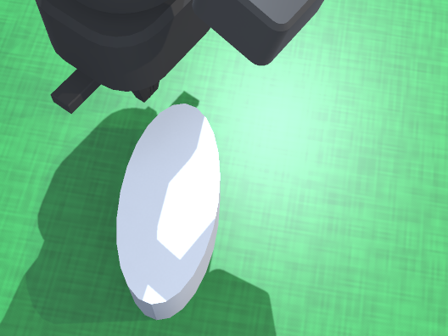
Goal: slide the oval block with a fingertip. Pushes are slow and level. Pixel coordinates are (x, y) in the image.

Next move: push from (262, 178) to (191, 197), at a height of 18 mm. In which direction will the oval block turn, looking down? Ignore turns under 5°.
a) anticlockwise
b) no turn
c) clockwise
b
